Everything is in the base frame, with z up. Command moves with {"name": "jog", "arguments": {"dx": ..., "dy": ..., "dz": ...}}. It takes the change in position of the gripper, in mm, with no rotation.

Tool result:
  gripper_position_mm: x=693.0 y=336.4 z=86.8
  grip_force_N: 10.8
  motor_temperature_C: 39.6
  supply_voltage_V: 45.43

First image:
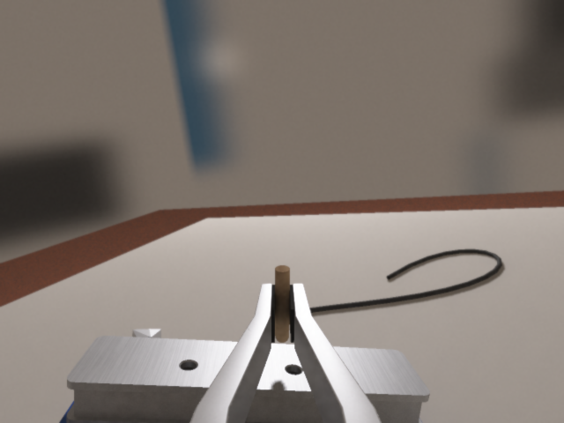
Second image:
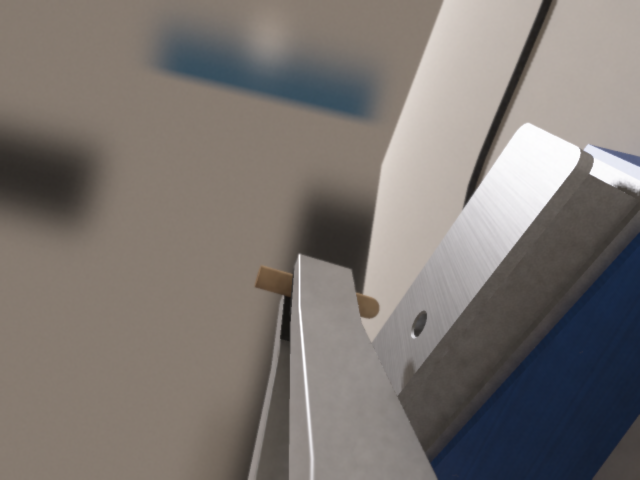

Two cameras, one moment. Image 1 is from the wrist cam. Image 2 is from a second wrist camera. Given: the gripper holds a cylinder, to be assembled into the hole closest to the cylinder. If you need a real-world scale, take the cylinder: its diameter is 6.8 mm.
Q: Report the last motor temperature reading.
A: 39.6 C

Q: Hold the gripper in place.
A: {"name": "jog", "arguments": {"dx": 0.0, "dy": 0.0, "dz": 0.0}}
